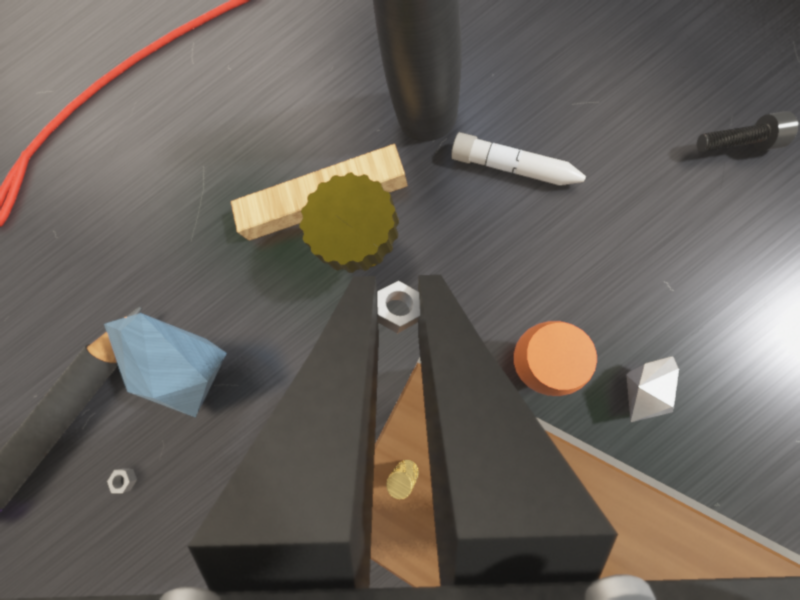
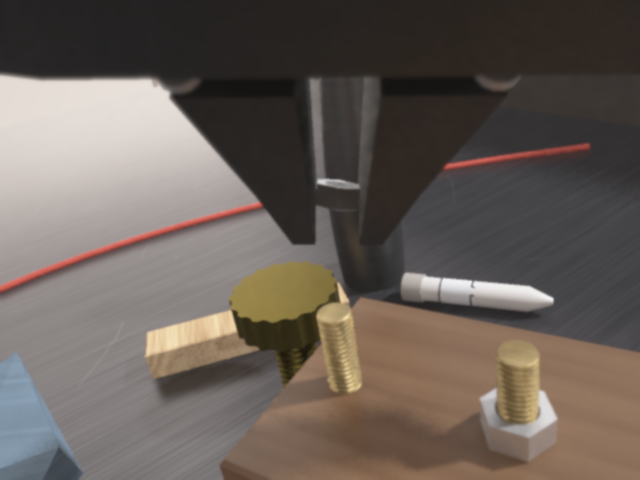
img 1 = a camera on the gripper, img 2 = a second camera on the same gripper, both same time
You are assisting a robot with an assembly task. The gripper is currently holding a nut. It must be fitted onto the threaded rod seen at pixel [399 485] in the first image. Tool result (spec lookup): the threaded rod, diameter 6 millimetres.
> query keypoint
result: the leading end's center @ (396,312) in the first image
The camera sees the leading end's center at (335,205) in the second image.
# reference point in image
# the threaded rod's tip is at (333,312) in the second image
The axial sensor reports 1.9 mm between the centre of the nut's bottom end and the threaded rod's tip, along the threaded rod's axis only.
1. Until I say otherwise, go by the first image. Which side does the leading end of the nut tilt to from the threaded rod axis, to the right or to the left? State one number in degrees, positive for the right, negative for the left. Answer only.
-15
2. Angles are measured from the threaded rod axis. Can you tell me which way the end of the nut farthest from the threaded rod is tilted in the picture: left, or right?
Right
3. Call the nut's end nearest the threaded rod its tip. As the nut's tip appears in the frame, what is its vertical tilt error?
Tip tilted down
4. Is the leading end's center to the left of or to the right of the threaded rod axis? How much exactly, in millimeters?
left, 0.4 mm
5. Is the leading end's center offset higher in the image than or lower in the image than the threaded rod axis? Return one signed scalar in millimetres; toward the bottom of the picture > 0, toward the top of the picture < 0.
-38.8
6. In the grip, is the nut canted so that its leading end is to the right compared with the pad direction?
no
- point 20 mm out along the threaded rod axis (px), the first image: (383,511)
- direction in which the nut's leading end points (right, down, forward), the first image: [-0.13, 0.42, 0.90]
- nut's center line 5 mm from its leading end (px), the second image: (338,184)
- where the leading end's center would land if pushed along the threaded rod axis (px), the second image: (337,213)
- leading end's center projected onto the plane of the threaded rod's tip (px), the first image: (397,313)
